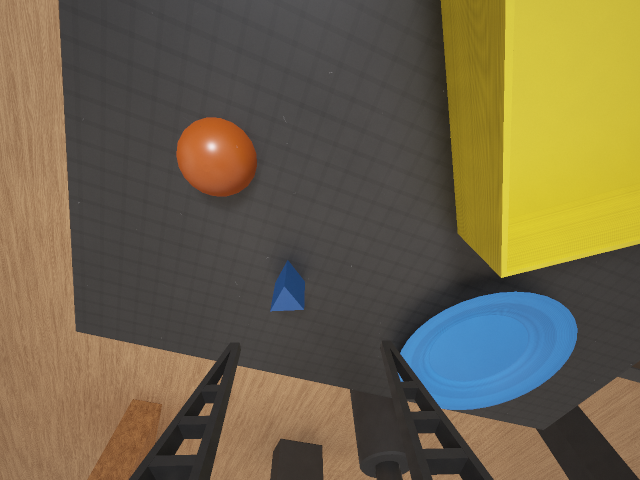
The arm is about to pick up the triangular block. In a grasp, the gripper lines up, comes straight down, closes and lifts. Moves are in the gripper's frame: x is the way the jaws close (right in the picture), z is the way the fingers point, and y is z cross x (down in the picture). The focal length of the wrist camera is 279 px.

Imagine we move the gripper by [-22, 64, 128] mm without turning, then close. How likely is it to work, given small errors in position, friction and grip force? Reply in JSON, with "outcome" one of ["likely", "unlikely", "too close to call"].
{"outcome": "too close to call"}
